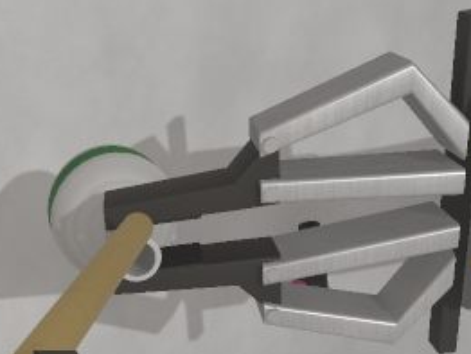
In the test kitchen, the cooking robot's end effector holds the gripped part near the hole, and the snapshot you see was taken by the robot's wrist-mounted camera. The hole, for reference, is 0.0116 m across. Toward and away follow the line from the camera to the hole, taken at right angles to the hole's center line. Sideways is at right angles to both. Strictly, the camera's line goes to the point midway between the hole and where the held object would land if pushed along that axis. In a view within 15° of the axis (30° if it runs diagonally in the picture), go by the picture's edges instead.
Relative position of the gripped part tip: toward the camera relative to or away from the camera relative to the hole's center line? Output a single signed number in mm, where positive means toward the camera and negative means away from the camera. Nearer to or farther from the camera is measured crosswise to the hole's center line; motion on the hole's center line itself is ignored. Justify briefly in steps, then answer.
Tip at [137, 228], hole at [138, 259]
Gap along the axis ≈ 8.4 mm
Pushed straight in, it lands at [133, 221]
Its miss has a component of 35.1 px toward the camera
Scale that way ≈ 2.94 px/mm
Offset = 35.1 / 2.94 = 11.9 mm
Final answer: 11.9
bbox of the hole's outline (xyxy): [120, 242, 155, 276]
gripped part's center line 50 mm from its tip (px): [100, 277]
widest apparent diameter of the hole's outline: 37 px
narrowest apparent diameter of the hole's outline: 33 px
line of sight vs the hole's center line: 20°
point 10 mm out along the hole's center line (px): [143, 269]
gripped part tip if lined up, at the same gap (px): [142, 267]
